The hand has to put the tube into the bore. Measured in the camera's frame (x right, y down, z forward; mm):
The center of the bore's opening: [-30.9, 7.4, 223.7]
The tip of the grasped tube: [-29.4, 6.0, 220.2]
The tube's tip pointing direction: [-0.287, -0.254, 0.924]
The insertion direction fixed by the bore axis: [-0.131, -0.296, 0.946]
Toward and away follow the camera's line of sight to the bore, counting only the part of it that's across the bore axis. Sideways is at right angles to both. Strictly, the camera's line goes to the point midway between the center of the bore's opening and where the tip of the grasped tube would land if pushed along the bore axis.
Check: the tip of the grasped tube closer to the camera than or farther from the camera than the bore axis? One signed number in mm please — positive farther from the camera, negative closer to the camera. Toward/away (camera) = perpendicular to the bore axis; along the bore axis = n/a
-2.4
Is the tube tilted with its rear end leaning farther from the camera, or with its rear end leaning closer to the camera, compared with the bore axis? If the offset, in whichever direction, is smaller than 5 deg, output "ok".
ok
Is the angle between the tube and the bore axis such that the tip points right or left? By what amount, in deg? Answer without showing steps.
9 deg left
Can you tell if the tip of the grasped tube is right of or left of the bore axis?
Right
